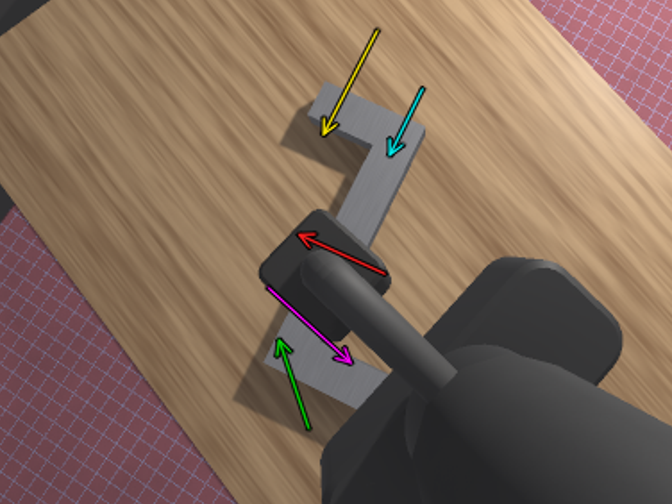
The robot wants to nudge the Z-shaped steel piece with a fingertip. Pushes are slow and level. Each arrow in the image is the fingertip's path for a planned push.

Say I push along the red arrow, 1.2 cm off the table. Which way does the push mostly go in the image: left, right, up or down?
left

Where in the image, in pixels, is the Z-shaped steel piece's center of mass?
(348, 242)

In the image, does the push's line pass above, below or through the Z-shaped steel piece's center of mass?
Below it

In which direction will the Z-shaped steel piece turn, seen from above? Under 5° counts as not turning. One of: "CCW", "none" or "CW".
CW
